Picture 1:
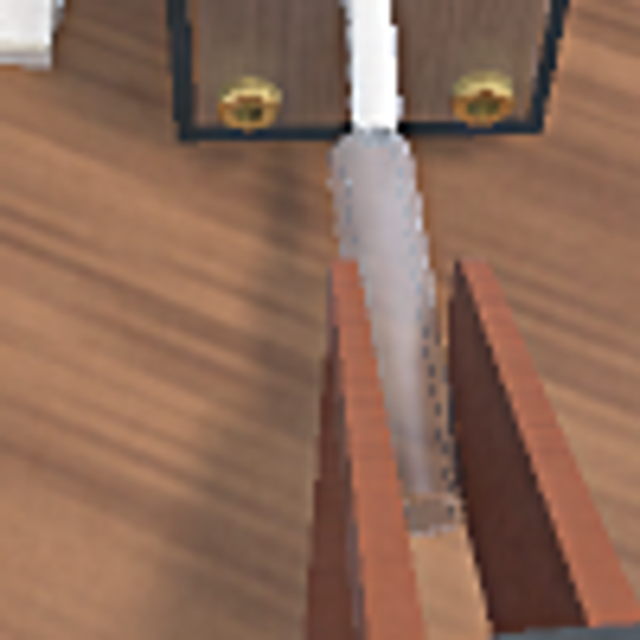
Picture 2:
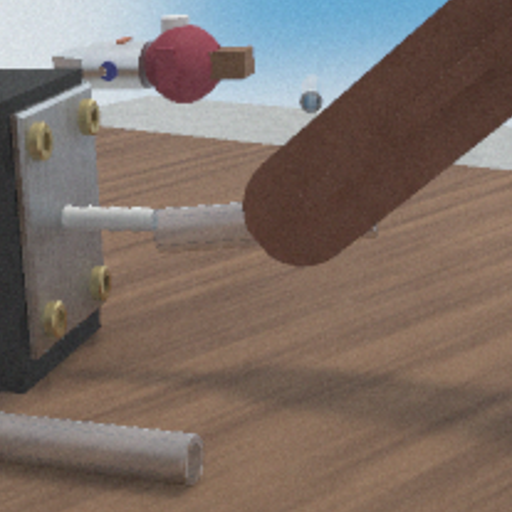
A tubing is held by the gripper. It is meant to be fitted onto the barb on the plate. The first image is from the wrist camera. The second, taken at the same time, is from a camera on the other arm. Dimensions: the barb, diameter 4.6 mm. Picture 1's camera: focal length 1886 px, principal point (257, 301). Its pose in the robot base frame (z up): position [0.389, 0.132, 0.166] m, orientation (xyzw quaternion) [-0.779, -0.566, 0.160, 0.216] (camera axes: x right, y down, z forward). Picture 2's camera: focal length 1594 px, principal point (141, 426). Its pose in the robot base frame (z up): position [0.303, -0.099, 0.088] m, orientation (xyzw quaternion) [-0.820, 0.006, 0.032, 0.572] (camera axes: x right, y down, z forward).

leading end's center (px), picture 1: (368, 154)
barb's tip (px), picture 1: (377, 135)
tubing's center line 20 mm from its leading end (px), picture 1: (395, 333)
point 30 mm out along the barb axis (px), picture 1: (398, 428)
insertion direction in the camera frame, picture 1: [-0.03, -0.86, 0.52]
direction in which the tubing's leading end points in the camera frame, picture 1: [-0.08, -0.81, 0.58]
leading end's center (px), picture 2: (158, 231)
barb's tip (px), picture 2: (154, 219)
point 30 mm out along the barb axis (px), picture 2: (324, 222)
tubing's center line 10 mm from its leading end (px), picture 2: (213, 227)
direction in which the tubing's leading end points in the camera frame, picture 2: [-0.96, 0.04, 0.28]
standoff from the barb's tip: 0.7 mm
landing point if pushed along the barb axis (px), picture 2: (154, 231)
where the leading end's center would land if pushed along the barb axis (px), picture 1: (368, 147)
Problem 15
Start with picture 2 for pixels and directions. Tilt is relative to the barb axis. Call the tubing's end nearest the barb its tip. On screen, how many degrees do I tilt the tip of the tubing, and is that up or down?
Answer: 5°, up
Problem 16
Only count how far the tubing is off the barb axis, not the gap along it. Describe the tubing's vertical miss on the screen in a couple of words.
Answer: Too far down
